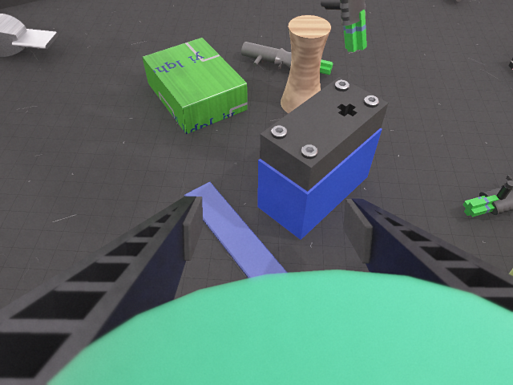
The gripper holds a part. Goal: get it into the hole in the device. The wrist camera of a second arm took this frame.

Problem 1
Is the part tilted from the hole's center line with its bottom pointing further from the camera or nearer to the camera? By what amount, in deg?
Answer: nearer, 10°
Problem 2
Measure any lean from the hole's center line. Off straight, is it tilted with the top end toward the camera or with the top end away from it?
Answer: Top away
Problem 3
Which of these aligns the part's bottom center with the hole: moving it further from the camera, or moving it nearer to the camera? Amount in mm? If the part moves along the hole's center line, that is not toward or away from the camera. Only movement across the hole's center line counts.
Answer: nearer, 5 mm
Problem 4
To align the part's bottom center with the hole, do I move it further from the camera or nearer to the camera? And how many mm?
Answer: nearer, 5 mm
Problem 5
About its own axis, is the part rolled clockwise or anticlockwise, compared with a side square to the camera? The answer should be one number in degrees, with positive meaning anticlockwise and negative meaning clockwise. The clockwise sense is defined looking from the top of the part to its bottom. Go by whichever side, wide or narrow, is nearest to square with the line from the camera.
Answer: -32
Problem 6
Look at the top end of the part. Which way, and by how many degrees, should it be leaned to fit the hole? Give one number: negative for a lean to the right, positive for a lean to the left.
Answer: -15°
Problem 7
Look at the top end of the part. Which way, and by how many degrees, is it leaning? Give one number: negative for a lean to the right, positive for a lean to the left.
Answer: +15°
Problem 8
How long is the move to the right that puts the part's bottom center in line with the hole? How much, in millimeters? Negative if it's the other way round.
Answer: 2
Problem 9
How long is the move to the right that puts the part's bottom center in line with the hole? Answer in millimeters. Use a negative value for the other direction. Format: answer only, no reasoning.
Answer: 2
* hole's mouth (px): (347, 109)
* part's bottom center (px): (355, 48)
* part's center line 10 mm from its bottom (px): (354, 22)
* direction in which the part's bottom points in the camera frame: [0.21, 0.78, 0.60]
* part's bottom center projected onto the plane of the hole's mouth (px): (344, 102)
